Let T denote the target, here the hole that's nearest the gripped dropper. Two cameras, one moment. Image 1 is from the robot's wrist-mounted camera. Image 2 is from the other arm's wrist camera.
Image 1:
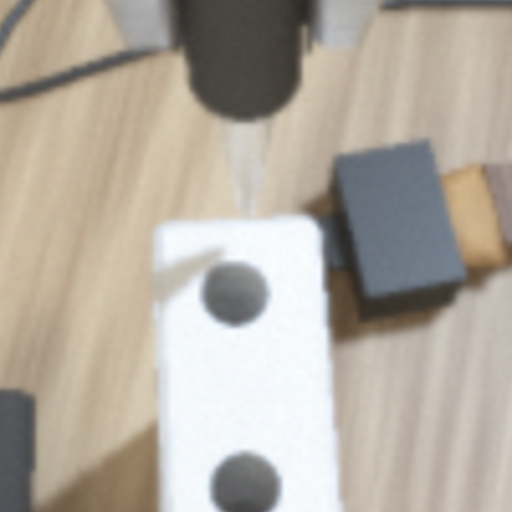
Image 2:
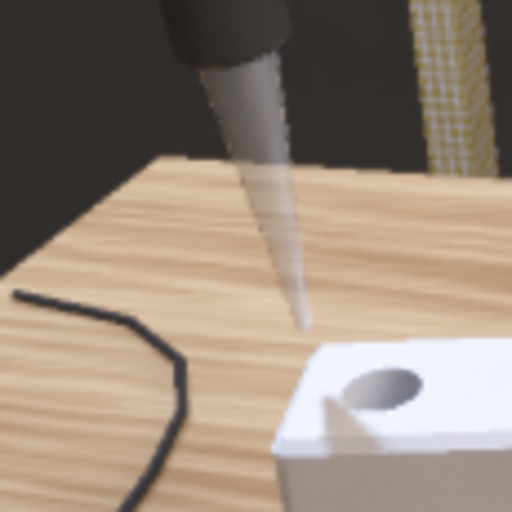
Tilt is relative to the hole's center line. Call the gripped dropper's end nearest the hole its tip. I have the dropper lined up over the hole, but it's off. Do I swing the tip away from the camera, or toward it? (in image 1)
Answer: Away from the camera.
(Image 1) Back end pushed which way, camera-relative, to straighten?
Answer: Toward the camera.
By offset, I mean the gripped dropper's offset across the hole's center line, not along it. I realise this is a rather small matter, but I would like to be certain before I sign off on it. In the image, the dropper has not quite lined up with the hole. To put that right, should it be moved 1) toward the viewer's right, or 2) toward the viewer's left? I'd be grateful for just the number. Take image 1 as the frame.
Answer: 2
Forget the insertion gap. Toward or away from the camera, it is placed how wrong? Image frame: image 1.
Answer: Too far away from the camera
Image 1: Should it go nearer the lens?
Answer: Yes
